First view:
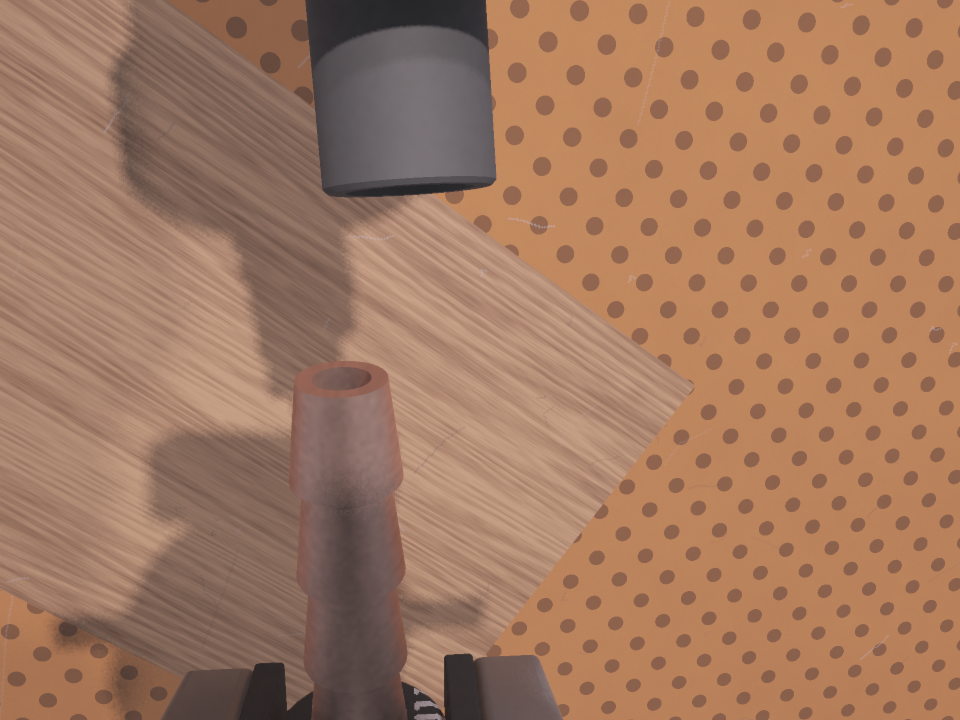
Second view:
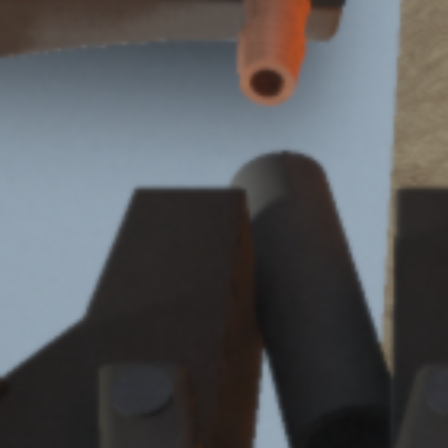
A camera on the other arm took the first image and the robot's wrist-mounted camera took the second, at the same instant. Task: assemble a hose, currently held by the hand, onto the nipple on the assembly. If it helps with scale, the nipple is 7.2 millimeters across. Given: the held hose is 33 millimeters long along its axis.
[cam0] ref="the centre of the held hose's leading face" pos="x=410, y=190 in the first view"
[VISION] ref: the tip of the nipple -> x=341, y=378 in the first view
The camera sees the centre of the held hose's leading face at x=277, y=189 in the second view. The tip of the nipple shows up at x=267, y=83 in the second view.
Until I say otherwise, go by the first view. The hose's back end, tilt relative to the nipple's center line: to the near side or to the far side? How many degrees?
Far side, 14 degrees
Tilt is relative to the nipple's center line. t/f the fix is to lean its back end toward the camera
true
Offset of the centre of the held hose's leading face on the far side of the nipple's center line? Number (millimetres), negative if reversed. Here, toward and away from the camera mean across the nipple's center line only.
2
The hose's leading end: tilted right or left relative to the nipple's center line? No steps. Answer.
Right
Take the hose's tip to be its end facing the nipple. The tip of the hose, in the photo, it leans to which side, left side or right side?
right
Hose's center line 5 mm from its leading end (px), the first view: x=403, y=101
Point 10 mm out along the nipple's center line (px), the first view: x=332, y=212
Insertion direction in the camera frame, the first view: [-0.01, 0.92, 0.38]
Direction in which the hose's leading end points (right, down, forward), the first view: [0.07, 0.99, 0.15]
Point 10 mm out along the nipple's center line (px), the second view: x=259, y=146
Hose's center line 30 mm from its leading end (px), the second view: x=341, y=414
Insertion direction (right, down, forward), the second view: [0.00, -0.74, 0.68]
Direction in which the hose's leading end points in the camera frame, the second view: [-0.25, -0.72, 0.65]
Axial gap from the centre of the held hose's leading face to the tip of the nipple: 11 mm
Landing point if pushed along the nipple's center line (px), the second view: x=284, y=120
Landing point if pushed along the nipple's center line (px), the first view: x=413, y=360
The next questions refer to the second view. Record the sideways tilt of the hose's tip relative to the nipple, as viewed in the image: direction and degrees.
Left, 14°
